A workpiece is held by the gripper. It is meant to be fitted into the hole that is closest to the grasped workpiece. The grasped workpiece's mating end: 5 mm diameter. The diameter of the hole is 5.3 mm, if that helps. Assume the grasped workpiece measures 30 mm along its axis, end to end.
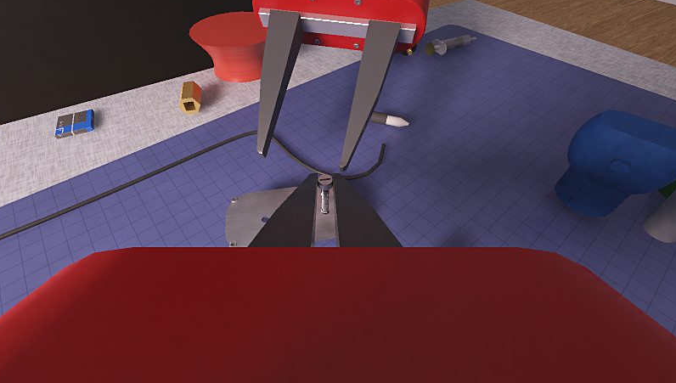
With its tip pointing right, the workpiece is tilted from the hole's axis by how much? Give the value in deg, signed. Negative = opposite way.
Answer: -0.5
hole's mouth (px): [325, 211]
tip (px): [324, 210]
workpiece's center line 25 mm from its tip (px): [325, 184]
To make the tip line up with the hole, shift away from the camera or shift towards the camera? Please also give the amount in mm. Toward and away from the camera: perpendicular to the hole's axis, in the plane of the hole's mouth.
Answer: away, 5.3 mm
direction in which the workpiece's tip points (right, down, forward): [-0.01, 0.69, 0.73]
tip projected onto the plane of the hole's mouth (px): [324, 217]
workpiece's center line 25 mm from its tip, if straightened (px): [324, 184]
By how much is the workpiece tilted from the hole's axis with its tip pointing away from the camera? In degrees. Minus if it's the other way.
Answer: 0.2
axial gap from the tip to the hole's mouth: 7.5 mm
